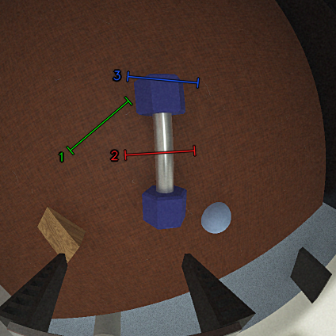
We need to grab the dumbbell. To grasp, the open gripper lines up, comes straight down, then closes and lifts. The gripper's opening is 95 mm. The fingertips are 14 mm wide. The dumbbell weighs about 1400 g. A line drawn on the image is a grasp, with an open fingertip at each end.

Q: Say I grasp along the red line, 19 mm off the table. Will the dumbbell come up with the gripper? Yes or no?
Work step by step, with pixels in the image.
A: Open fingertips: [125, 155] and [194, 150]
Way in: clear.
The fingers overlap it by 20 mm from their tips.
Width at the pads: 23 mm
Once gripped, the pads press on it head-on.
Weight: about 1400 g
Center of mass: [164, 153], 0 mm horizontally from the middle of where it's gripped
The pads can hold that.
Answer: Yes
